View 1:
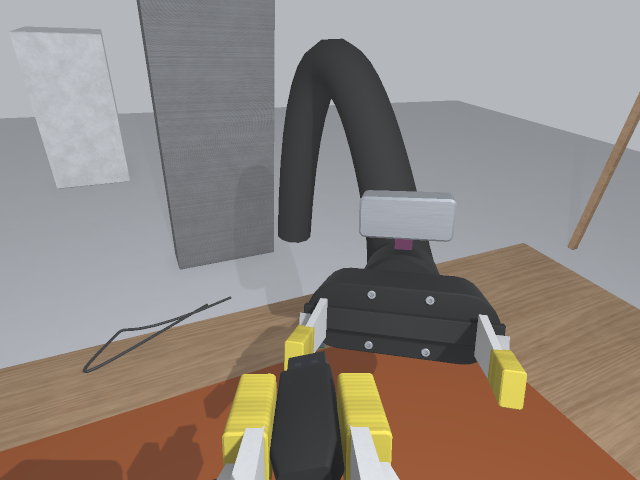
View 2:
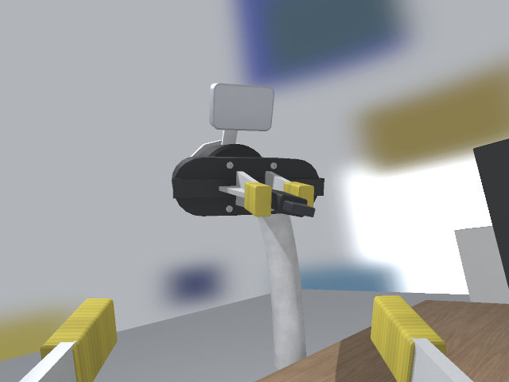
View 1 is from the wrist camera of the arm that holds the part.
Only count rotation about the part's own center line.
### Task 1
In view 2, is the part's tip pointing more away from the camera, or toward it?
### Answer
toward

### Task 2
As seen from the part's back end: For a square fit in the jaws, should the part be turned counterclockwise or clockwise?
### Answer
clockwise
